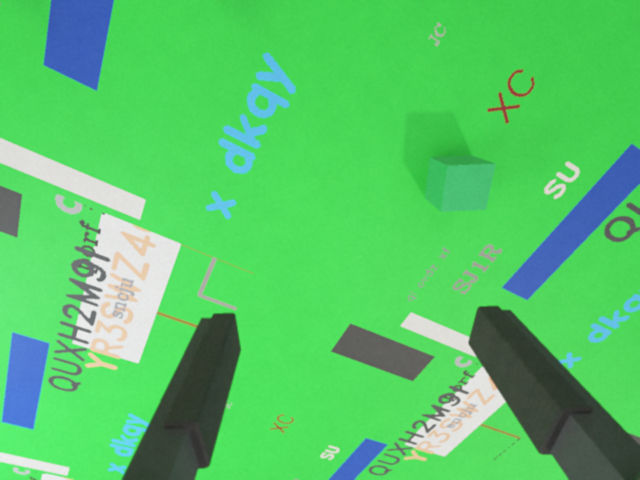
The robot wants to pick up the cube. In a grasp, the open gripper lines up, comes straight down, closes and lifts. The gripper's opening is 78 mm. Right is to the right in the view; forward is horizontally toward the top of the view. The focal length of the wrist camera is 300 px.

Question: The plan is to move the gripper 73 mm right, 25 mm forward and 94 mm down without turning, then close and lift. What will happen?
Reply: It's held firmly, and lifts cleanly.

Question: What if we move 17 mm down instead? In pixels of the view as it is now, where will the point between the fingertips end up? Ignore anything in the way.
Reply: (350, 297)

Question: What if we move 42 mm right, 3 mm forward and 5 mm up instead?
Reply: (490, 328)

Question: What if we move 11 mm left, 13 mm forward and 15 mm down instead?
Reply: (321, 272)

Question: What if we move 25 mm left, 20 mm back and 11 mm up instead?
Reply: (281, 402)

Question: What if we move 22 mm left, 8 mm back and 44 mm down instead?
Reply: (297, 279)

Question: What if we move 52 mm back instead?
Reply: (349, 427)

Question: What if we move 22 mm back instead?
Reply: (353, 376)

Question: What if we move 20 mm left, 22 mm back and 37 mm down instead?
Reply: (300, 311)
